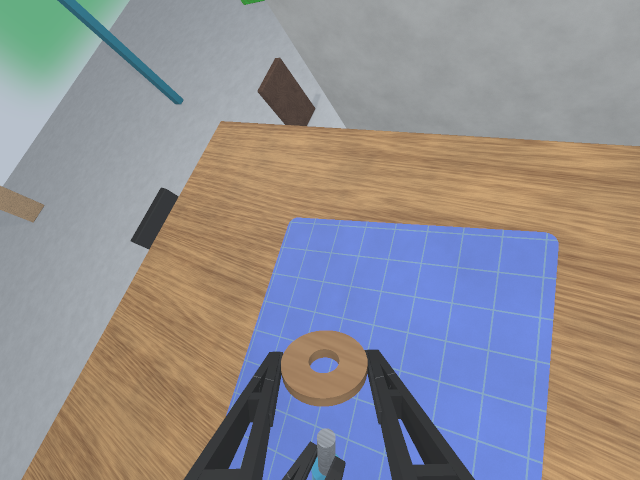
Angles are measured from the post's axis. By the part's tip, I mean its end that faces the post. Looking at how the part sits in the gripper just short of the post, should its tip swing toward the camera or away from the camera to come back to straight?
Its tip should swing 7° away from the camera.
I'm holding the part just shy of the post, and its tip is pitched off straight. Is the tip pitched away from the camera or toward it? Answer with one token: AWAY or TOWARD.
TOWARD
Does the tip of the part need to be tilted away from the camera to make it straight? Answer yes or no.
yes
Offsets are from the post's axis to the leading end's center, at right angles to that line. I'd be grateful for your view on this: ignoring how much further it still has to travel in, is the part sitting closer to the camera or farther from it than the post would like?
closer
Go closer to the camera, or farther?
Farther.
